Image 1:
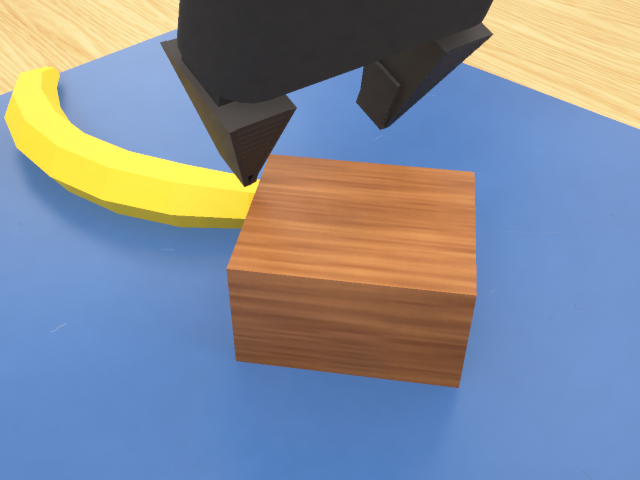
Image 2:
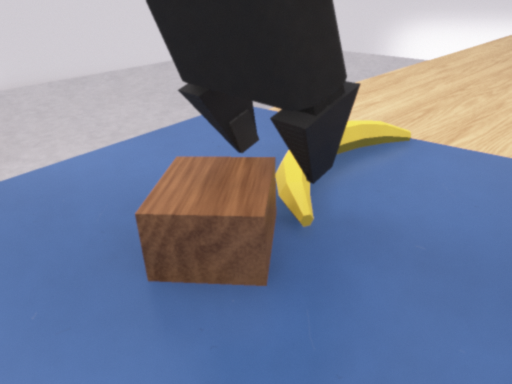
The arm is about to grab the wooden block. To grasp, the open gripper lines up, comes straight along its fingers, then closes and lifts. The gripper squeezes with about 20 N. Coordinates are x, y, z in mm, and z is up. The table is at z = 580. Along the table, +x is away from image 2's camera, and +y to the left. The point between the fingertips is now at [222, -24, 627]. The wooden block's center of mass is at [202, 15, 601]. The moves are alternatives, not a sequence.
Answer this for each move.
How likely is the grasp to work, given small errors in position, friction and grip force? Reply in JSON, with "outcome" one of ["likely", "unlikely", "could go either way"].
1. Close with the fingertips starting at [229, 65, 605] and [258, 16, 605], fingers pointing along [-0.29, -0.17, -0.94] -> {"outcome": "unlikely"}
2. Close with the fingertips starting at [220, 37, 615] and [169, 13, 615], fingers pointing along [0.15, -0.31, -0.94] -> {"outcome": "unlikely"}
